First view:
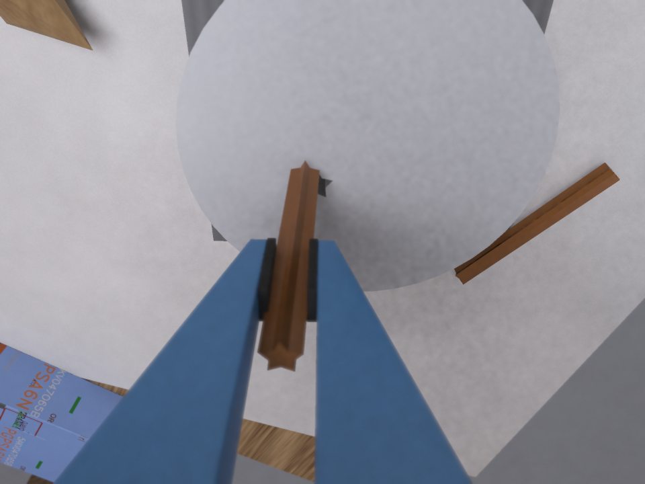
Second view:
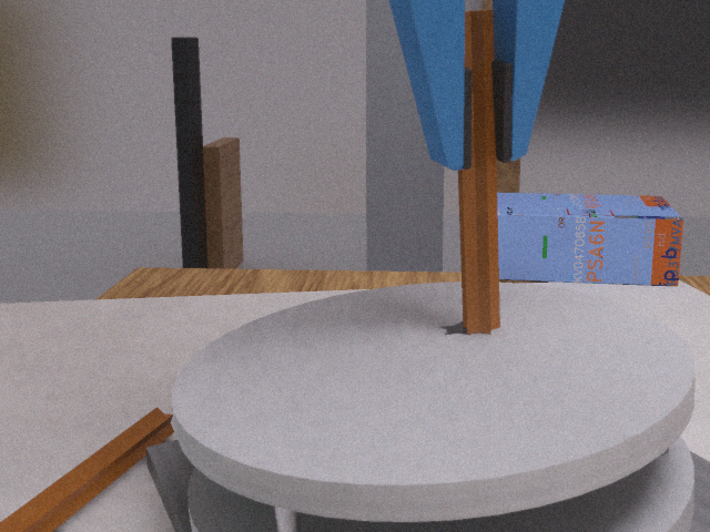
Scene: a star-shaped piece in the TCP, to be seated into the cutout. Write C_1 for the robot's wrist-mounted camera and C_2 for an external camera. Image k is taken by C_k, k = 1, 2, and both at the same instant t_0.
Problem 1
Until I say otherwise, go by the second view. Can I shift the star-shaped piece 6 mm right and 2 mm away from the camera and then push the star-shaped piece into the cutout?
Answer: No. That move goes the wrong way. Shift the star-shaped piece 6 mm left and 2 mm away from the camera. Then slide it straight in.
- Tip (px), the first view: [305, 173]
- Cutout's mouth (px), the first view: [316, 185]
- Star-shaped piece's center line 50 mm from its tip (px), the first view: [293, 262]
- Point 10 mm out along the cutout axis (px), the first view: [315, 199]
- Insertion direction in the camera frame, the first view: [-0.01, -0.59, 0.80]
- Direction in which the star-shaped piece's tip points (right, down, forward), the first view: [0.03, -0.59, 0.80]
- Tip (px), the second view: [480, 329]
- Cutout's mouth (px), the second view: [459, 328]
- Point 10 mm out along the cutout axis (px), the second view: [457, 294]
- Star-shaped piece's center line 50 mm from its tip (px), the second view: [475, 145]
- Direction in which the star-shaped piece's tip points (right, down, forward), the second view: [0.06, 0.97, 0.25]
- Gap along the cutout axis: 0 mm
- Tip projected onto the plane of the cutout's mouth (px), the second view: [481, 330]
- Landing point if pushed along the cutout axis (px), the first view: [305, 172]
